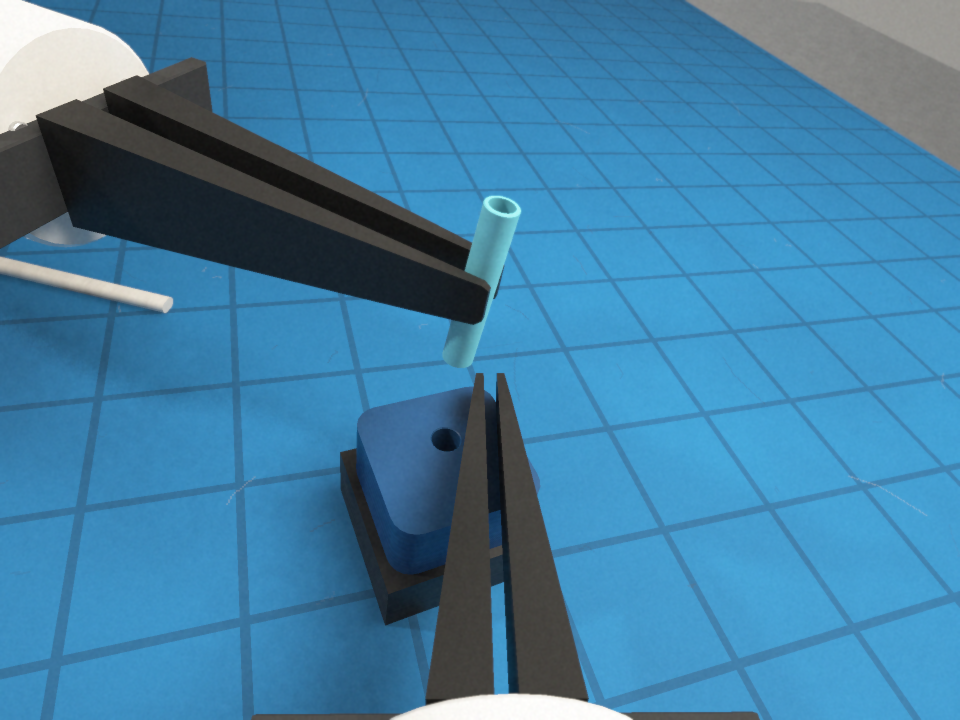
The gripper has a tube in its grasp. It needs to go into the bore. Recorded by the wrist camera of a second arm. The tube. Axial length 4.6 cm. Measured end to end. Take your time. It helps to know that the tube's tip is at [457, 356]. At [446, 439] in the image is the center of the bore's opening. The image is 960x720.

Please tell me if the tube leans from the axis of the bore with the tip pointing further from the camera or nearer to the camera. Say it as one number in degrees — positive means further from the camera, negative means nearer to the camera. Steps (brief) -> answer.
If it were straight, the tube would be seen about 46° from end-on
It's seen about 48° from end-on
Its rear end leans 48 - 46 = 2° further from the camera, so its tip points nearer to the camera
So: -2
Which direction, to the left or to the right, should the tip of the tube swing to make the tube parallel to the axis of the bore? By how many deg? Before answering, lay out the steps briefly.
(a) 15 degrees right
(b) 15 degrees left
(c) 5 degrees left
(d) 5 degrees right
Tip at [457, 356]
30 mm back along its center line: [484, 266]
If it were straight, that would be at [473, 265]
The difference has a component of 11.0 px to the right
At about 4.27 px/mm, that's 11.0 / 4.27 = 2.6 mm
Its rear end leans asin(2.6 / 30) = 5° that way, so its tip points to the left
So: d
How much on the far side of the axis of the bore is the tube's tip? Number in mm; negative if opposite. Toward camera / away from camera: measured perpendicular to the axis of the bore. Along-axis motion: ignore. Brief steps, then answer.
Tip at [457, 356], bore at [446, 439]
Gap along the axis ≈ 38.9 mm
Pushed straight in, it lands at [442, 445]
Its miss has a component of 7.3 px nearer to the camera
Scale that way ≈ 2.54 px/mm
Offset = 7.3 / 2.54 = 2.9 mm
So: -2.9
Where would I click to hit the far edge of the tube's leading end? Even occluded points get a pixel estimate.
[459, 346]
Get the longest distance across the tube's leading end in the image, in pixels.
31
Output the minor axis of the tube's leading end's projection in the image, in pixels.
21
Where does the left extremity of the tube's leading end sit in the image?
[442, 353]
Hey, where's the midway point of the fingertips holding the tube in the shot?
[493, 293]
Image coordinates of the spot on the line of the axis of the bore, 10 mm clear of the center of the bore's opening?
[449, 418]
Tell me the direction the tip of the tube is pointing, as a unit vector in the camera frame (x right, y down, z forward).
[-0.23, 0.71, 0.67]
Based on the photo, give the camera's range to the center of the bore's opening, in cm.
19.5 cm
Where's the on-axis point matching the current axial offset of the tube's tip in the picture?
[461, 350]
